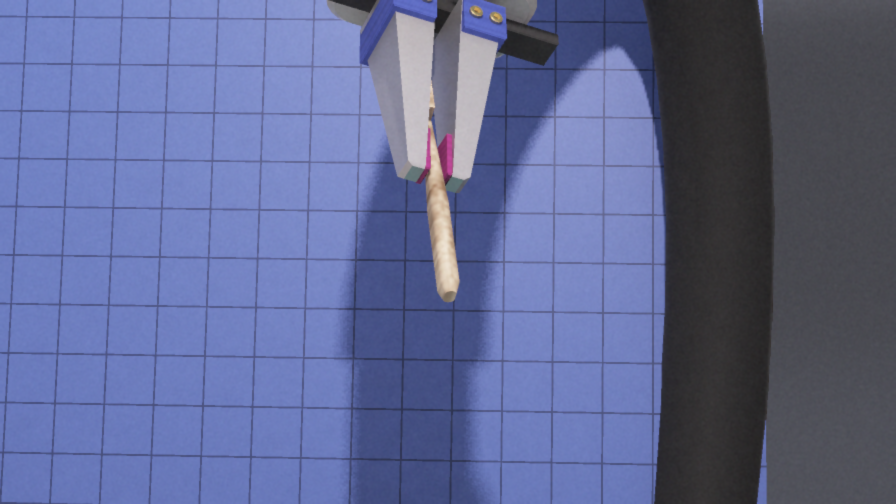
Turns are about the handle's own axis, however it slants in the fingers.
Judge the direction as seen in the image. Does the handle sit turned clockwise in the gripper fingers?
no
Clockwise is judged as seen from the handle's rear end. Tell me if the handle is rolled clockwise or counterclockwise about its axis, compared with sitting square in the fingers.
clockwise
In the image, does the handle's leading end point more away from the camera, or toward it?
toward
